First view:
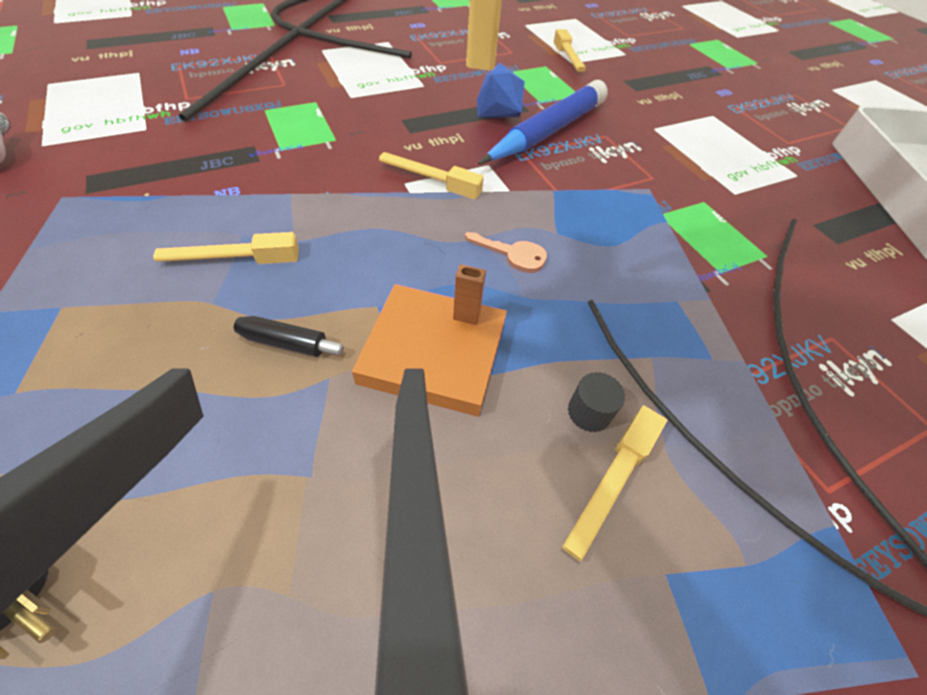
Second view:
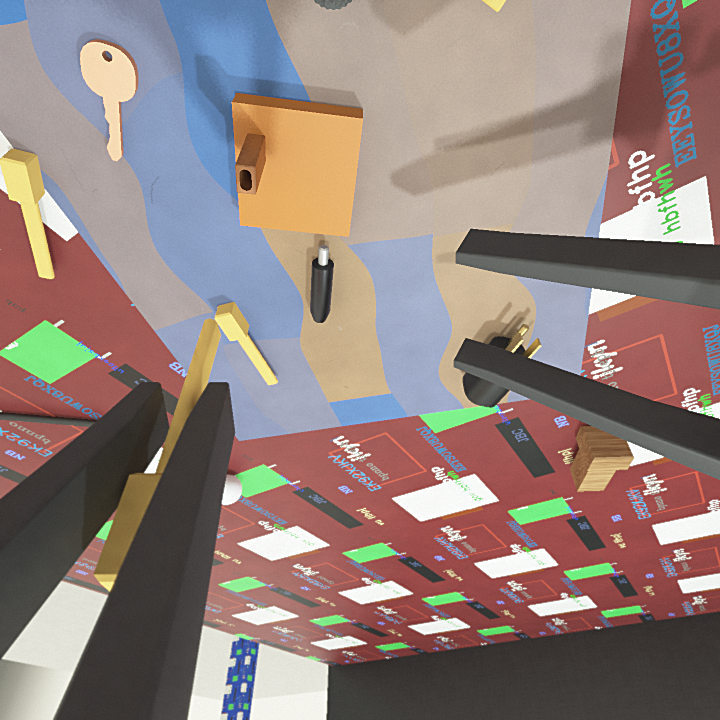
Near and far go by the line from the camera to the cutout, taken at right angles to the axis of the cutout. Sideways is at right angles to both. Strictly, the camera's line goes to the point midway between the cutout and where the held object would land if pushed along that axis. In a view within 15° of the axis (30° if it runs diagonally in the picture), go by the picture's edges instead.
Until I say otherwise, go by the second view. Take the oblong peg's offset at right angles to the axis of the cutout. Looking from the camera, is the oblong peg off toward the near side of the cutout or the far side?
Far side
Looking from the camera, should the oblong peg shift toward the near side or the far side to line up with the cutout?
Near side
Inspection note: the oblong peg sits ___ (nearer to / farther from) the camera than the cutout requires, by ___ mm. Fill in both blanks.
Farther from, 1.3 mm
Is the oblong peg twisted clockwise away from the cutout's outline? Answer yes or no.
No
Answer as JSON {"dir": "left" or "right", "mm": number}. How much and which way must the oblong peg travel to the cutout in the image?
{"dir": "left", "mm": 4.3}
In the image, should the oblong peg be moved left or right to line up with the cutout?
Left
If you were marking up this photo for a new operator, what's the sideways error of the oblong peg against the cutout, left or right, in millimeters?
Right, 4.3 mm
